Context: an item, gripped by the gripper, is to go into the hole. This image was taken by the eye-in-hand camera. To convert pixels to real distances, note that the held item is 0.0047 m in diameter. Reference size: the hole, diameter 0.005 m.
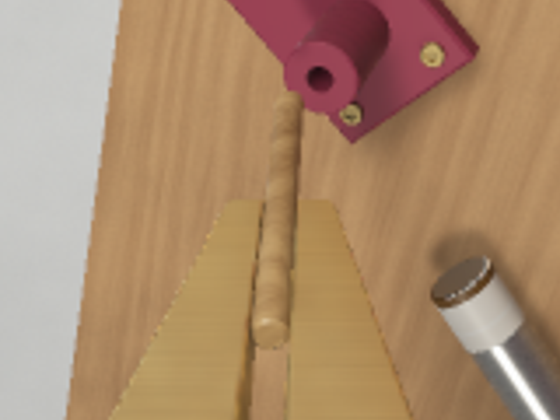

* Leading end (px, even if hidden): [289, 102]
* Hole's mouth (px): [320, 79]
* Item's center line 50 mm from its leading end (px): [274, 277]
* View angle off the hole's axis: 29°
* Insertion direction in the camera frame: [0.28, -0.45, 0.85]
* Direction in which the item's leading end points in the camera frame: [0.01, -0.49, 0.87]
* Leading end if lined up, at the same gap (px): [298, 108]
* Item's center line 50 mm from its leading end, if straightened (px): [167, 261]
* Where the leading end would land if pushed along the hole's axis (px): [311, 73]
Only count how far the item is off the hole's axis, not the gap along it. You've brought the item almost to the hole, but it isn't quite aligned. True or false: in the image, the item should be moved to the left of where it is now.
False
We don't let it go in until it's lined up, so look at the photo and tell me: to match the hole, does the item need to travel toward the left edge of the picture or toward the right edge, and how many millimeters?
Toward the right edge, 1 mm
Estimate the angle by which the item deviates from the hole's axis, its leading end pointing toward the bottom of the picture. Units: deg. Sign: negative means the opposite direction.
-1
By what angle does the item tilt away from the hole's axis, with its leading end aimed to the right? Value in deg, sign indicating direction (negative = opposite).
-16
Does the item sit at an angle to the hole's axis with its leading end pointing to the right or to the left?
Left
